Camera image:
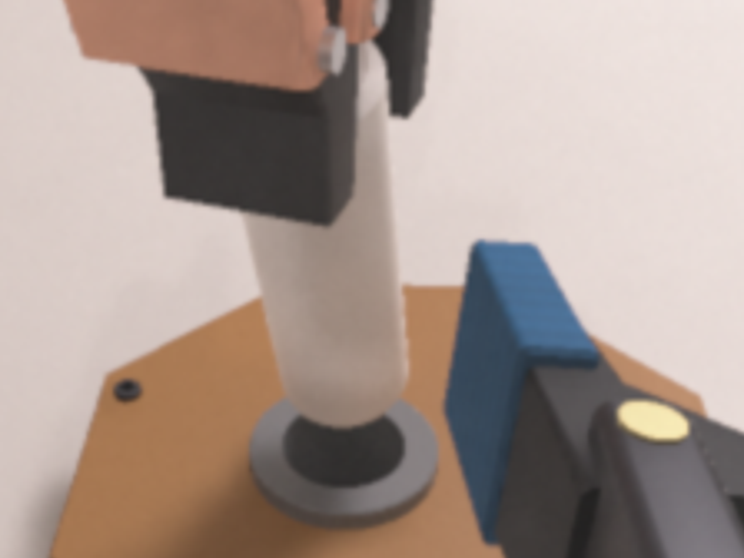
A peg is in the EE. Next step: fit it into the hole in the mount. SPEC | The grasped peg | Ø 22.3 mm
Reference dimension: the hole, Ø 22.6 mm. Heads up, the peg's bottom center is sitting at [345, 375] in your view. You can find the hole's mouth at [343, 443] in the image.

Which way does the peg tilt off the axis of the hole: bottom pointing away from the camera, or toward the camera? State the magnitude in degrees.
away, 20°
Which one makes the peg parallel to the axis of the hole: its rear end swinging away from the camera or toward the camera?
away
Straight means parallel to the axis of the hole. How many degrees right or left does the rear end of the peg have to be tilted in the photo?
5° right.
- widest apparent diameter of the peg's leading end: 104 px
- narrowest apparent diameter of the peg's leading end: 89 px
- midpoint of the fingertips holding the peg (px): [305, 141]
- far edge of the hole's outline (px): [344, 403]
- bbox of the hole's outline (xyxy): [281, 403, 405, 488]
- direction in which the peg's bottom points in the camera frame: [0.12, 0.62, 0.78]
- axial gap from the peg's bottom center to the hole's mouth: 14.3 mm
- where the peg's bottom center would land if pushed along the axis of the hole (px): [344, 436]
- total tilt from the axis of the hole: 20°
